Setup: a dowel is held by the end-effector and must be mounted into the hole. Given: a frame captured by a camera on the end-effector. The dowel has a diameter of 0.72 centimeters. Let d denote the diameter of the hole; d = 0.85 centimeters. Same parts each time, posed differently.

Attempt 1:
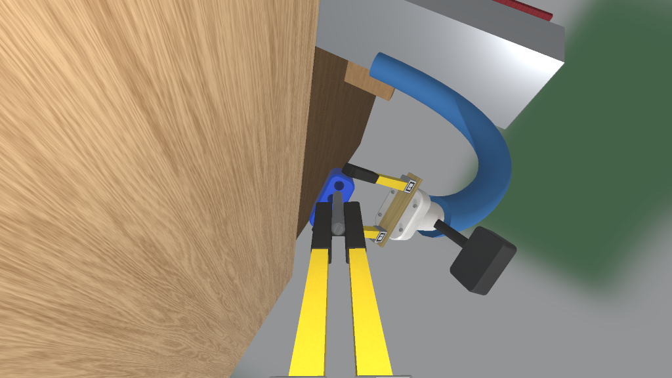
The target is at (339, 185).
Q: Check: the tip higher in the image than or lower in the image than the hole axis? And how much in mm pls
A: lower, 1.1 mm
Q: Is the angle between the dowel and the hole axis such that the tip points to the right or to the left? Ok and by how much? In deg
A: 0°
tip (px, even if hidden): (337, 195)
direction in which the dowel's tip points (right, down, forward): [0.01, -0.24, 0.97]

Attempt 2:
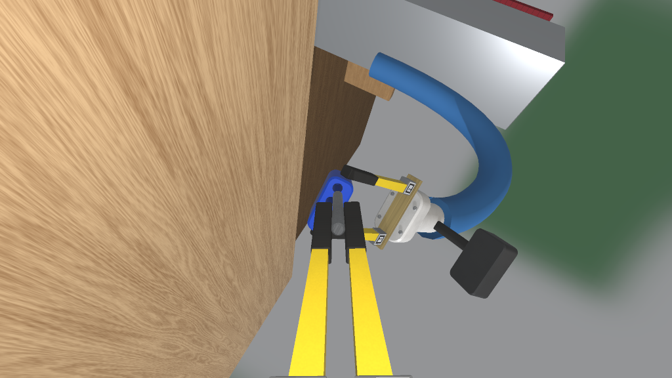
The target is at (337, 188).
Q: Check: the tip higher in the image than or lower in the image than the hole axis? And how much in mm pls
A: 0.0 mm
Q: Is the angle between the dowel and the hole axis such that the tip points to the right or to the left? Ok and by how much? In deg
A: 0°
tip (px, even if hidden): (337, 195)
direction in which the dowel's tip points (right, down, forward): [0.01, -0.24, 0.97]

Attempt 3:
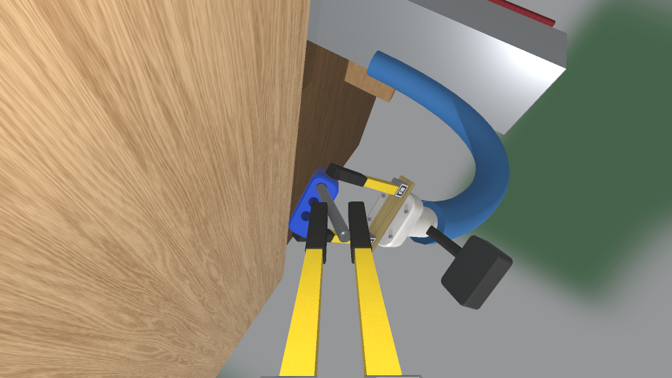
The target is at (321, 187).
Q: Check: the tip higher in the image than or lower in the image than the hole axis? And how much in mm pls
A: higher, 1.9 mm
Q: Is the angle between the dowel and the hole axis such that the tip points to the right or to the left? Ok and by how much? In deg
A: left, 14°
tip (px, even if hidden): (320, 187)
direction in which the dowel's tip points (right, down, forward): [-0.24, -0.39, 0.89]

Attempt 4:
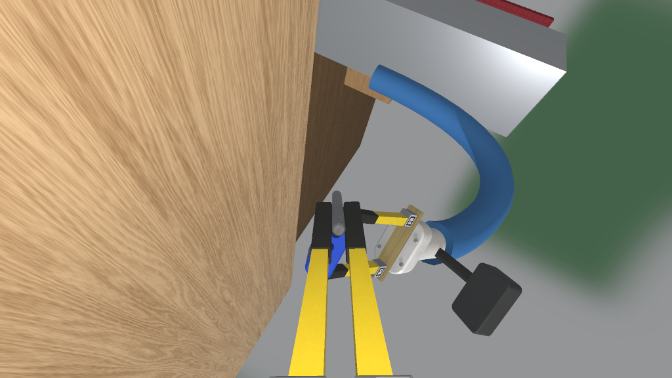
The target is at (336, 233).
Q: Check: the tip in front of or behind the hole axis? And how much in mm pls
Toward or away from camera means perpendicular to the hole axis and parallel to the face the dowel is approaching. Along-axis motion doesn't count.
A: in front, 33.6 mm
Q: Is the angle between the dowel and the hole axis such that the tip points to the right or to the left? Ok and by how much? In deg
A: left, 1°
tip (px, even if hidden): (336, 194)
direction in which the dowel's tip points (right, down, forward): [-0.01, -0.25, 0.97]

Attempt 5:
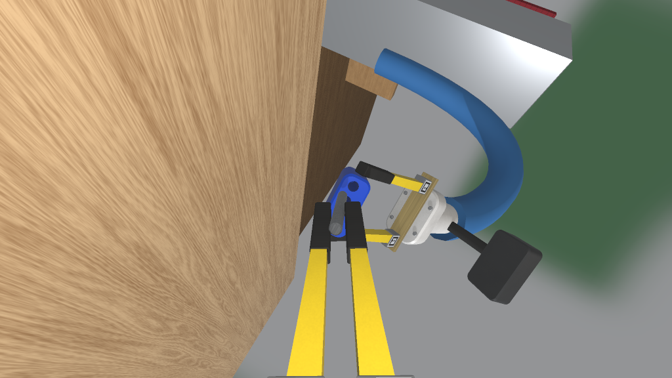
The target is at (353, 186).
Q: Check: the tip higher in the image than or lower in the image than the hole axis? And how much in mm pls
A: lower, 5.8 mm
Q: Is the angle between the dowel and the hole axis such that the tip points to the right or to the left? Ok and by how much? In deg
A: right, 4°
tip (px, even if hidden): (342, 195)
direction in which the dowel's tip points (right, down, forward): [0.08, -0.24, 0.97]

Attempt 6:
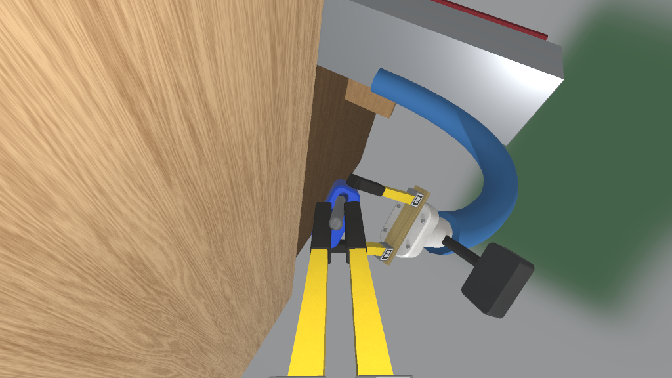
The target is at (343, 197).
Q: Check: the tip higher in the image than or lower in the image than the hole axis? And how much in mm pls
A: lower, 0.1 mm
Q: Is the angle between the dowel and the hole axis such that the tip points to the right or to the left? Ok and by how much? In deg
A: right, 3°
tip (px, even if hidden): (340, 200)
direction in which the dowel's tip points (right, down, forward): [0.06, -0.14, 0.99]
